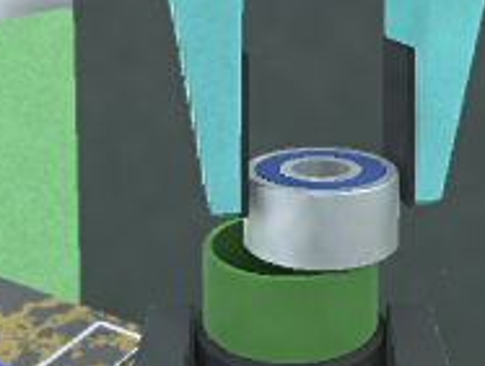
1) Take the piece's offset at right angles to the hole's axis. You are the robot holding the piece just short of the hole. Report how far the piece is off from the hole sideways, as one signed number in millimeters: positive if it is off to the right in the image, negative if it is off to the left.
+5.5 mm

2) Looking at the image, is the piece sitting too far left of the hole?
No

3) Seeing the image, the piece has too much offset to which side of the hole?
The right
